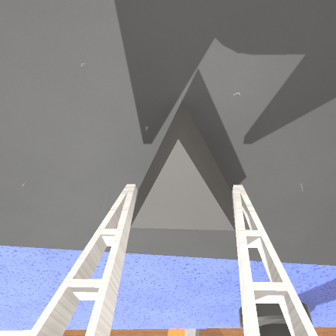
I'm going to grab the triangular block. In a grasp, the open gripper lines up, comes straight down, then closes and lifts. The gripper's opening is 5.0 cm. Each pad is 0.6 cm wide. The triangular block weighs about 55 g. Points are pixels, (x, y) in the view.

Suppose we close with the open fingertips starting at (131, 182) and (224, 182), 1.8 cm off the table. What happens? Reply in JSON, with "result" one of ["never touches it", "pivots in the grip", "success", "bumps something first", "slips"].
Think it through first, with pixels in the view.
Way in: clear.
The fingers overlap it by 1.0 cm from their tips.
Width at the pads: 3.7 cm
Once gripped, the pads press on it about 25° from head-on.
Weight: about 55 g
Center of mass: (182, 184), 0.7 cm horizontally from the middle of where it's gripped
The pads can hold that.
Answer: {"result": "success"}
